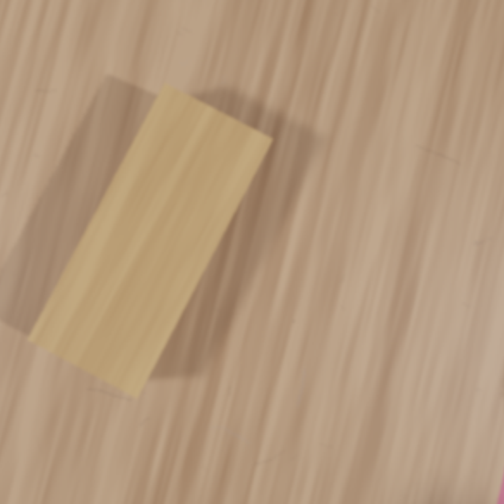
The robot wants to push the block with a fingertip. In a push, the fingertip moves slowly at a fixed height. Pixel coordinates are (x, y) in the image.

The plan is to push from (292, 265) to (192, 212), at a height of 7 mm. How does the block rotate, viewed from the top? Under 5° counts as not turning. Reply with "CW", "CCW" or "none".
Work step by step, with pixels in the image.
In the image, it goes mostly left.
The center of mass is at (153, 238).
The push's line passes above the center of mass.
Pushing left, above the center of mass, turns it counterclockwise.
Answer: CCW
